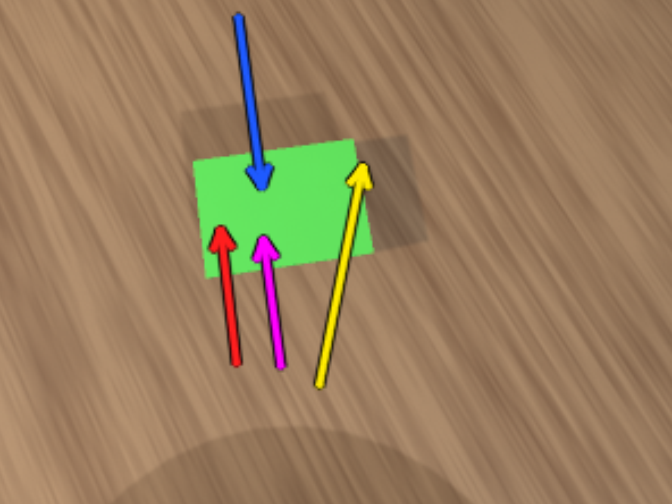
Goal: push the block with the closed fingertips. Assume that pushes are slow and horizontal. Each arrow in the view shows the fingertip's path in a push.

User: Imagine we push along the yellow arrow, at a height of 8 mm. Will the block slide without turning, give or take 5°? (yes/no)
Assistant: no
